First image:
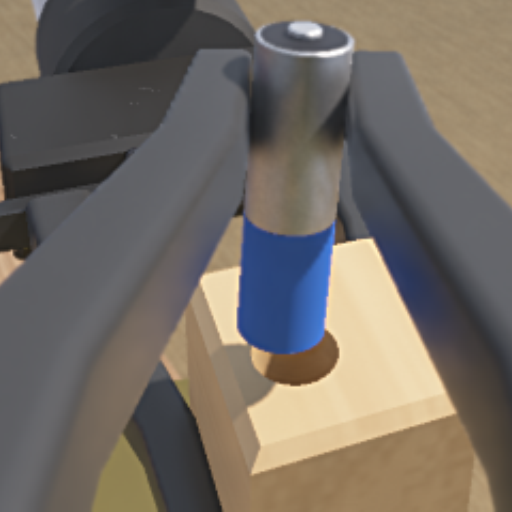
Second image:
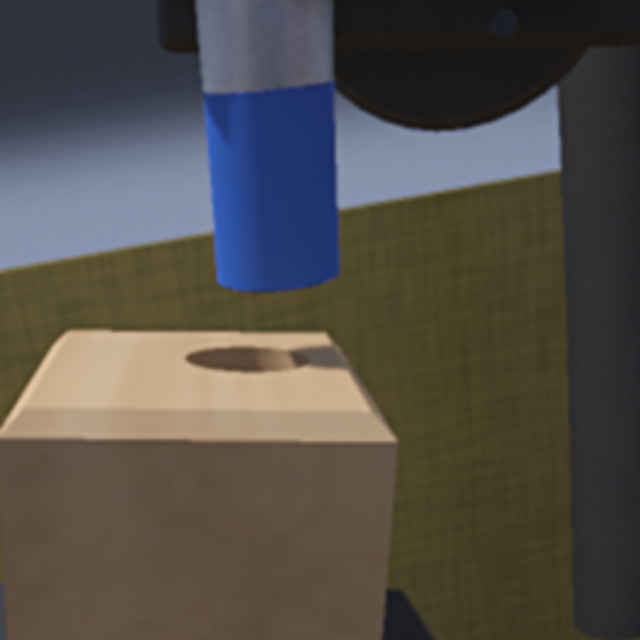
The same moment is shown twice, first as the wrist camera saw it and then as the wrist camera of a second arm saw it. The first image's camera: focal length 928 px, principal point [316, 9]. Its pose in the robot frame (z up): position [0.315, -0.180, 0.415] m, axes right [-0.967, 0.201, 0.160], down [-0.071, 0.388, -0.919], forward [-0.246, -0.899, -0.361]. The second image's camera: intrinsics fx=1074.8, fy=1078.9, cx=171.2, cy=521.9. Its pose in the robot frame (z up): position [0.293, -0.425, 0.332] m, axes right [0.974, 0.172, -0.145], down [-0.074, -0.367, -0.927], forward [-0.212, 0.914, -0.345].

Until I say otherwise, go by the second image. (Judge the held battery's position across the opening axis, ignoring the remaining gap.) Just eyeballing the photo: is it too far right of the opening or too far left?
It's too far right.

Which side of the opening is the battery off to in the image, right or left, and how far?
Right, 3 mm

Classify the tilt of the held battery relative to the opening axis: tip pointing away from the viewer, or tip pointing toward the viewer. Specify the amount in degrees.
5° away

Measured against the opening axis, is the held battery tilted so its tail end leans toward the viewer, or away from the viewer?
toward

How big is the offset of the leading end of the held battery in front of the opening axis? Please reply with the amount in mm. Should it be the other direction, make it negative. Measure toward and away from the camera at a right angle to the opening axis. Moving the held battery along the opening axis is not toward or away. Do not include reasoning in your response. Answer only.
-3

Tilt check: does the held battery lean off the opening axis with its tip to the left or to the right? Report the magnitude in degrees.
5° right
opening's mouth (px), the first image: [295, 351]
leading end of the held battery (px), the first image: [280, 326]
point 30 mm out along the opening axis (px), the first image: [296, 205]
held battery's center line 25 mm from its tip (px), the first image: [292, 188]
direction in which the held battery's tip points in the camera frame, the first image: [-0.08, 0.95, 0.31]
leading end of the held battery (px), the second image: [278, 278]
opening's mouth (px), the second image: [247, 358]
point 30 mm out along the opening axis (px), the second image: [255, 84]
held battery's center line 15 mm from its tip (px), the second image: [271, 144]
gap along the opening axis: 9 mm
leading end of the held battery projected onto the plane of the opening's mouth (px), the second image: [275, 354]
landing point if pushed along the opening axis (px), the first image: [280, 368]

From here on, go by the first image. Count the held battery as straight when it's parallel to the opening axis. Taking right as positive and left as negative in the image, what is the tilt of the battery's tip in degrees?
-4°

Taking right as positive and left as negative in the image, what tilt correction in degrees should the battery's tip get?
4°

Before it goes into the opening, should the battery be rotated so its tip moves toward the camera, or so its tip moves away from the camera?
It should be rotated so its tip moves away from the camera.
